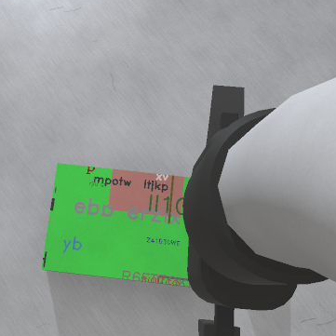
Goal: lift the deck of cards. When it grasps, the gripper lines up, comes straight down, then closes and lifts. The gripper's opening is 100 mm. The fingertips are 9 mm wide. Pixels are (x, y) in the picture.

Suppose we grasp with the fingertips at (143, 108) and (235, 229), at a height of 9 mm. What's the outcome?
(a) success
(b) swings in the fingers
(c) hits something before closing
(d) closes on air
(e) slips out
e
